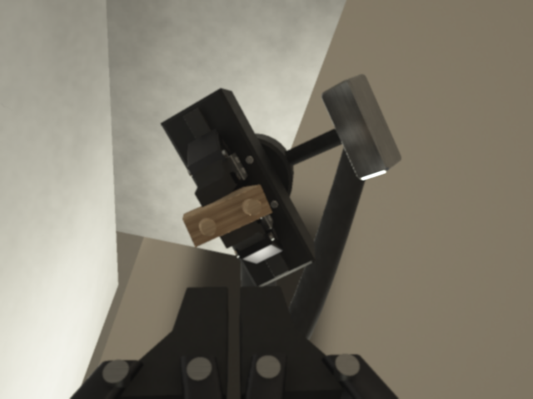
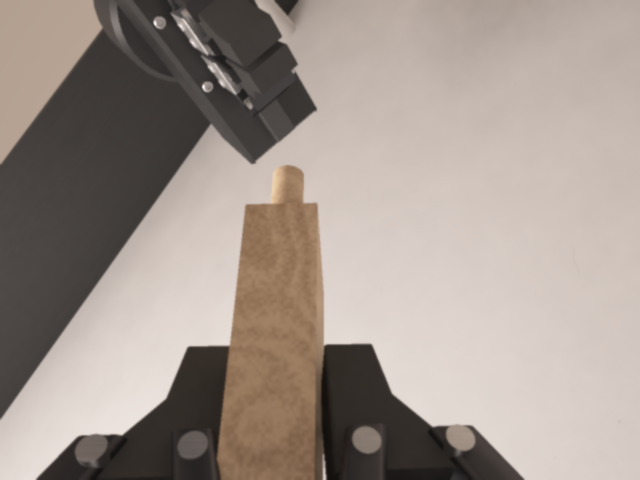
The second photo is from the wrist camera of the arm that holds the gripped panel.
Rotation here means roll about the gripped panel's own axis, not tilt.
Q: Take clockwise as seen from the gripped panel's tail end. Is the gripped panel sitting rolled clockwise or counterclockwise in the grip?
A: counterclockwise
